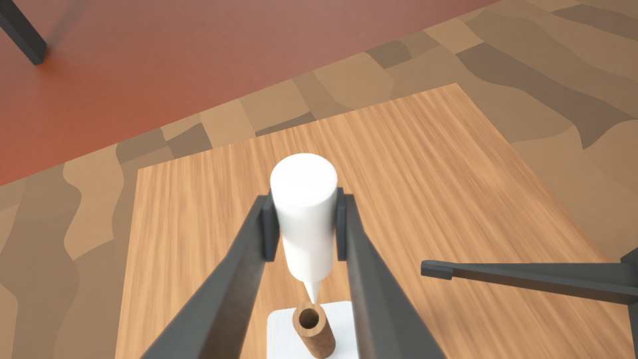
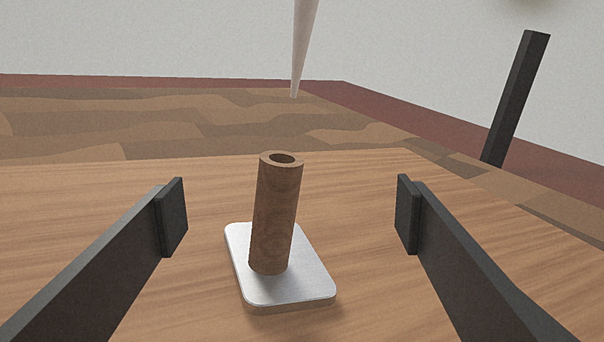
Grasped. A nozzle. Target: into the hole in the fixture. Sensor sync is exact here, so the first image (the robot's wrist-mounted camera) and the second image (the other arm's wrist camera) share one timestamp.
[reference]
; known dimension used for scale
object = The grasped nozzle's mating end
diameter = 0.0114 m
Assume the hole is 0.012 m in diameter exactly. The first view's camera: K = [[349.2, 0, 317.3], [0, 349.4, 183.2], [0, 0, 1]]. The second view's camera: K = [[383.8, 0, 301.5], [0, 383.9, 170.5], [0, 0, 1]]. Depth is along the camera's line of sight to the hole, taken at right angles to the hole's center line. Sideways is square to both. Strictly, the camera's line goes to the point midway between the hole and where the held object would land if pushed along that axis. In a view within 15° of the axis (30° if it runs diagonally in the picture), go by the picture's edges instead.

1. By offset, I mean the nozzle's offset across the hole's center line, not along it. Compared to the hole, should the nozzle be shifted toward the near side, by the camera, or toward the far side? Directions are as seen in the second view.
Toward the far side, 7.4 mm.
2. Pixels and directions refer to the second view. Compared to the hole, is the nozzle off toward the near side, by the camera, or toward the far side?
Toward the near side, 7.4 mm.
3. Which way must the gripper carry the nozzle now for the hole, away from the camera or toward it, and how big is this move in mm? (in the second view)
Away from the camera, 7.4 mm.
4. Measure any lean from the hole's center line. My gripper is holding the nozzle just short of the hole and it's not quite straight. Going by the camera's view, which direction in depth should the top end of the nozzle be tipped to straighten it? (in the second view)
Away from the camera
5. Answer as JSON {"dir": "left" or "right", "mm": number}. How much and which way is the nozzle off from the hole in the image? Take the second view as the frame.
{"dir": "right", "mm": 1.1}
